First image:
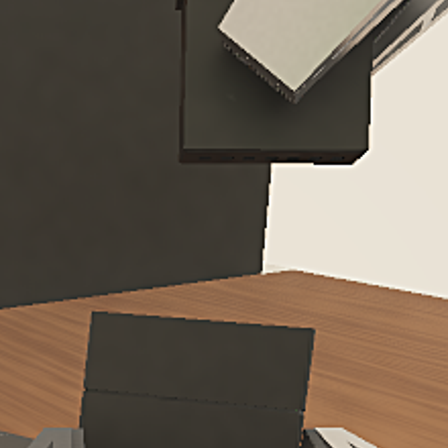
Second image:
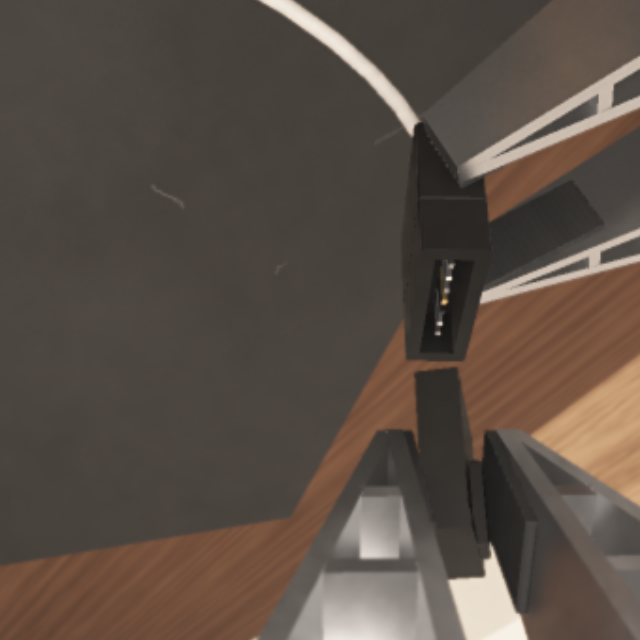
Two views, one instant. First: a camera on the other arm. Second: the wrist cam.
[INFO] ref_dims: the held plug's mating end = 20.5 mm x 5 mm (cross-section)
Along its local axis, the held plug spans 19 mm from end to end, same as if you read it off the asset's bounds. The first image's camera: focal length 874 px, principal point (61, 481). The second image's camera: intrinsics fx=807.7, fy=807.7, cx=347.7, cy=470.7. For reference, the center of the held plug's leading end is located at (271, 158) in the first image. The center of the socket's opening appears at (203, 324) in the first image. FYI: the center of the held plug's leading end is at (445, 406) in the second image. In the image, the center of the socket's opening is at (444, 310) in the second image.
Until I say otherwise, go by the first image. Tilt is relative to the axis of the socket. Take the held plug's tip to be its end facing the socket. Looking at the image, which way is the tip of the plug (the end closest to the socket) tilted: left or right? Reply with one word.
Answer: right

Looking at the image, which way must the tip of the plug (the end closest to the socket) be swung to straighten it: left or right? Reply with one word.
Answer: left

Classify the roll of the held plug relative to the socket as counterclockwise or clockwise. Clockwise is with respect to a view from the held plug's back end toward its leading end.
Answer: counterclockwise

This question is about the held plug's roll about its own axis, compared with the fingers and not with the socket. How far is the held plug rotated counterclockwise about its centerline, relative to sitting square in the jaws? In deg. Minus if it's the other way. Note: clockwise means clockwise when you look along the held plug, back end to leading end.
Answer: 14

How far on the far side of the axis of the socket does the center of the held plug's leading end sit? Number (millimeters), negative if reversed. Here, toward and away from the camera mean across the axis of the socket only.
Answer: 1
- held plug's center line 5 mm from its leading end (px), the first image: (272, 113)
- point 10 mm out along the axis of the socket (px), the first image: (214, 236)
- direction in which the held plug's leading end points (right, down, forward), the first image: [-0.01, 1.00, 0.08]
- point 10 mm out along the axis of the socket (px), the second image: (448, 368)
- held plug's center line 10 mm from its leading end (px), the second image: (450, 480)
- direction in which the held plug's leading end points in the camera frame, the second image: [-0.02, -0.93, 0.37]
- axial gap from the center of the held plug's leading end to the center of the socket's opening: 19 mm
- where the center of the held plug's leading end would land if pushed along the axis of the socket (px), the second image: (438, 286)
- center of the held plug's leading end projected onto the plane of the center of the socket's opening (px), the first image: (249, 329)
